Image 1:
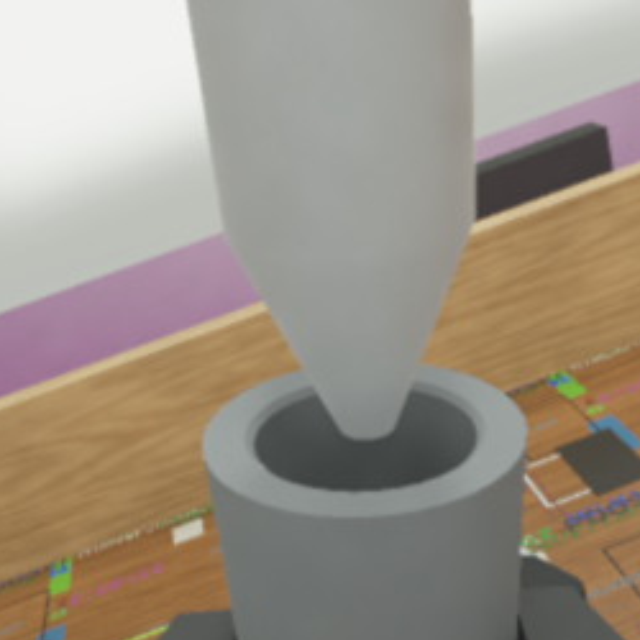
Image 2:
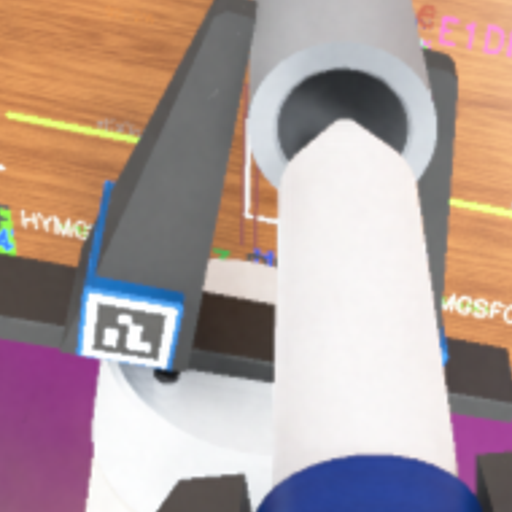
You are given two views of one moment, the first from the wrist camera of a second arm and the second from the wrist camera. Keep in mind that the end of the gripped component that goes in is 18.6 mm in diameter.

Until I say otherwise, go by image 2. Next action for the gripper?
It's lined up and straight, so push it straight in.
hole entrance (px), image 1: (365, 429)
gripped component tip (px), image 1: (367, 426)
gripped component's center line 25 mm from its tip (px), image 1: (338, 98)
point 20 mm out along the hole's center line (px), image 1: (349, 179)
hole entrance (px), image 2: (343, 133)
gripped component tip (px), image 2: (344, 134)
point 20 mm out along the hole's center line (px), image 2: (350, 213)
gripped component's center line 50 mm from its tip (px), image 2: (358, 363)
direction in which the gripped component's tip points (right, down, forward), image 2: [-0.09, -0.73, 0.68]
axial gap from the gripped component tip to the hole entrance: 0.2 mm
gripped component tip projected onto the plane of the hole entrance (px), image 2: (344, 133)
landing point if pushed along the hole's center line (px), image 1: (367, 428)

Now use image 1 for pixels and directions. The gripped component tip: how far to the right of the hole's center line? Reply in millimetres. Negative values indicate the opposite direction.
0.2
